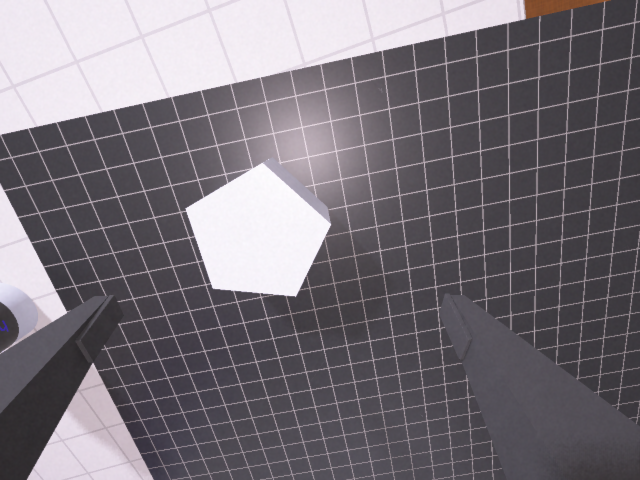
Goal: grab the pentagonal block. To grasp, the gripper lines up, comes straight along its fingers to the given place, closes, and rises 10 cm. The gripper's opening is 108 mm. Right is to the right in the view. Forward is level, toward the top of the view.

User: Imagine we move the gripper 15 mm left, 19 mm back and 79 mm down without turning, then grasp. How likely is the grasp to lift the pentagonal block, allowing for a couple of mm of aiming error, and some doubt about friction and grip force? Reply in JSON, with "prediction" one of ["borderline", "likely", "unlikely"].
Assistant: {"prediction": "likely"}

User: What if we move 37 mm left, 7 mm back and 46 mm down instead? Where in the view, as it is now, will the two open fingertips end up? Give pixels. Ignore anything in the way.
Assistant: (100, 269) and (327, 269)

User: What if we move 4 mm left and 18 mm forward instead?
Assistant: (95, 252) and (435, 252)
